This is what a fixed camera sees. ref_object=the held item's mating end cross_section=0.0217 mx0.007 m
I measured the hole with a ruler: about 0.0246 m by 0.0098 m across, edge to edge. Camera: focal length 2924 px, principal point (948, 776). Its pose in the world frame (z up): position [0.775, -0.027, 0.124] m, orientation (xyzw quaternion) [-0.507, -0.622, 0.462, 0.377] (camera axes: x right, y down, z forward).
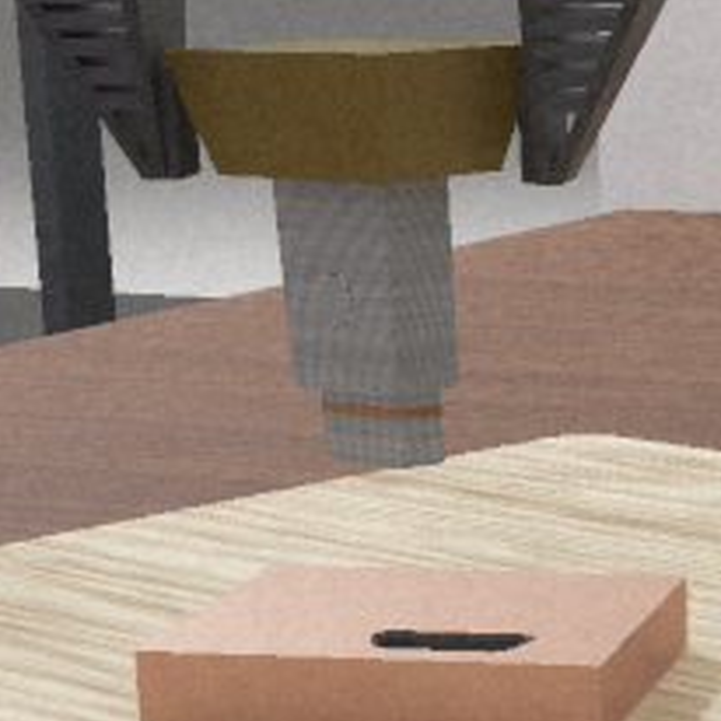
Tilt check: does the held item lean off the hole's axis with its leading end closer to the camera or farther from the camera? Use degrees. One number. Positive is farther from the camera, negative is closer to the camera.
0
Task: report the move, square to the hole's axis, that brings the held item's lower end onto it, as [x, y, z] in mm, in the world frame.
[-9.3, 5.5, 0.0]
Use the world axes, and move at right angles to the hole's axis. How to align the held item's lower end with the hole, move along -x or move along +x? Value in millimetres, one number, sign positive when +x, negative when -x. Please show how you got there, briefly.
Move right ≈ 8.6 mm, along [-0.38, 0.93, 0.00]
Move farther from the camera ≈ 6.5 mm, along [-0.93, -0.38, 0.00]
x: 8.6 × -0.38 + 6.5 × -0.93 = -9.3 mm
Answer: -9.3
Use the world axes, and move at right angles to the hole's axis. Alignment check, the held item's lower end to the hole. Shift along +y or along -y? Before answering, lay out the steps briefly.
Move right ≈ 8.6 mm, along [-0.38, 0.93, 0.00]
Move farther from the camera ≈ 6.5 mm, along [-0.93, -0.38, 0.00]
y: 8.6 × 0.93 + 6.5 × -0.38 = 5.5 mm
Answer: +y
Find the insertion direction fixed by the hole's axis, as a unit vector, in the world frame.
[0.00, 0.00, -1.00]
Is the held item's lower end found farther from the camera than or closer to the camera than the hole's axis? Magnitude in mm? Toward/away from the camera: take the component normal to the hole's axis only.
Can't tell exactly from this view: somewhere between 12.0 mm closer and 2.0 mm closer. I'd look again from closer, or from another side.
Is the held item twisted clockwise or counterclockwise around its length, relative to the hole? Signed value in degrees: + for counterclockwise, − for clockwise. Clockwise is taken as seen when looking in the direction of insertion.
-30
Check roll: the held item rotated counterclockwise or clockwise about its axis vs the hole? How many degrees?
30° clockwise
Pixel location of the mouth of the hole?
(448, 641)
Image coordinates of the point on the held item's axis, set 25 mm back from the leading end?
(368, 294)
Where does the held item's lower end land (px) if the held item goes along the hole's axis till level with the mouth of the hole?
(392, 653)
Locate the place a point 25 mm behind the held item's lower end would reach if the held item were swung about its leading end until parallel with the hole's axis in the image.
(372, 294)
